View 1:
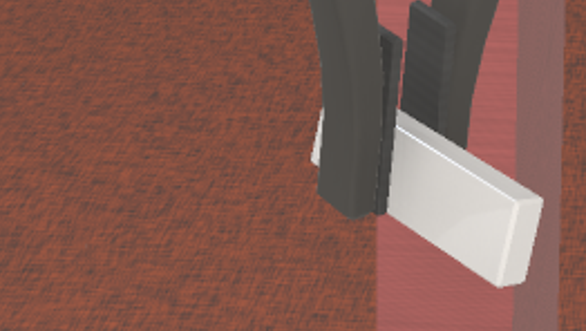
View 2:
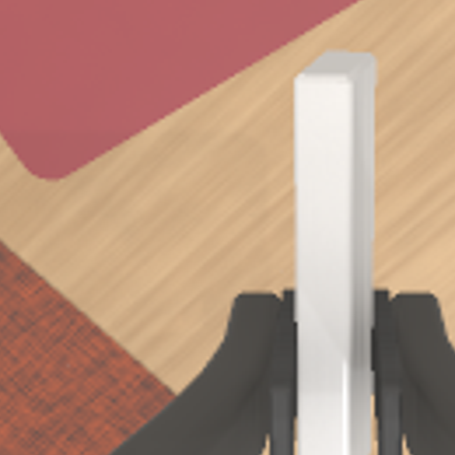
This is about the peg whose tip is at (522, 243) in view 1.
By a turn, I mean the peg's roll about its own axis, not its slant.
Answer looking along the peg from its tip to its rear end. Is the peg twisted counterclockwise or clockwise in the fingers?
Clockwise
